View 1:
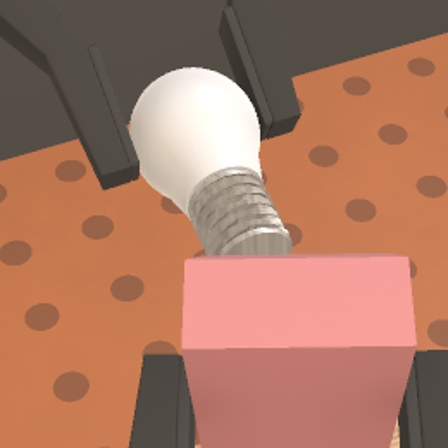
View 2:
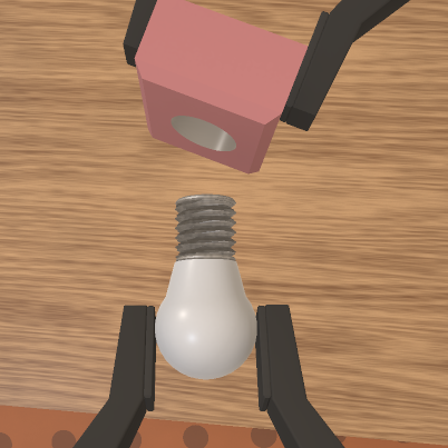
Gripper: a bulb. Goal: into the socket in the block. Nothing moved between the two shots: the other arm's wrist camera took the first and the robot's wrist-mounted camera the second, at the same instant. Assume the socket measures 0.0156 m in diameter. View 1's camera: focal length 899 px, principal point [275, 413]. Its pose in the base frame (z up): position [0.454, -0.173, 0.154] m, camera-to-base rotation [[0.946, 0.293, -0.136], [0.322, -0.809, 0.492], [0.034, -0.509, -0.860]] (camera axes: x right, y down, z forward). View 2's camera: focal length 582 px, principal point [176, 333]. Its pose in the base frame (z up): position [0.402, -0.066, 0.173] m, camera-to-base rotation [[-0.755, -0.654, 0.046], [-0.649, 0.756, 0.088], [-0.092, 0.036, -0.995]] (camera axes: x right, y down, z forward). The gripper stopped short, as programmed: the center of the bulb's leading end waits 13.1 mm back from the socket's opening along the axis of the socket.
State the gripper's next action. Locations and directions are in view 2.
Swing the bulb's tail end 22° left, pivoting on its leading end. Shift the bulb 5.9 mm left and 2.1 mm toward the camera. Then slide it straight in.
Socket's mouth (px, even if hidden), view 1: [291, 319]
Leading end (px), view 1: [255, 259]
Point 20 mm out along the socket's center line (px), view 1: [289, 214]
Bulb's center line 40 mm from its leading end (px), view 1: [174, 95]
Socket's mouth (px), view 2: [203, 134]
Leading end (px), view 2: [205, 200]
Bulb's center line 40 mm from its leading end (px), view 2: [205, 377]
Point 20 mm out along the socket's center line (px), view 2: [170, 217]
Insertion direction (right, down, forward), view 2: [0.36, -0.93, 0.01]
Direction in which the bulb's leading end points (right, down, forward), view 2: [0.00, -1.00, 0.00]
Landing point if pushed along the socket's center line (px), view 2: [226, 147]
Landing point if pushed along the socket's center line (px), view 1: [255, 328]
